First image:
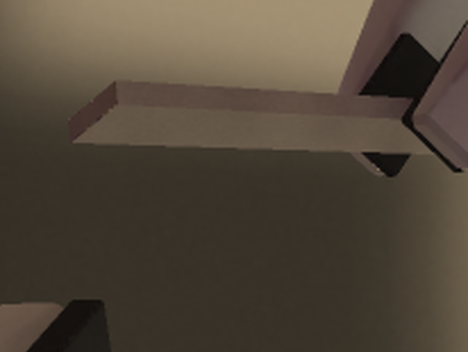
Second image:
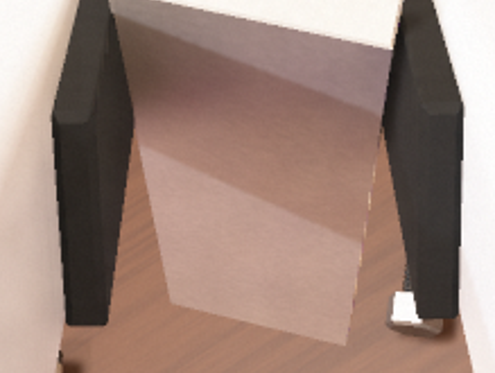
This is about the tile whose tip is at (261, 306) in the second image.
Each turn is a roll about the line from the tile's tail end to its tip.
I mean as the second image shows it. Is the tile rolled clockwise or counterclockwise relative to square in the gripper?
Clockwise
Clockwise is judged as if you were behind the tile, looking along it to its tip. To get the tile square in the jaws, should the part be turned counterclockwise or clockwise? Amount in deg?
Counterclockwise, 15°
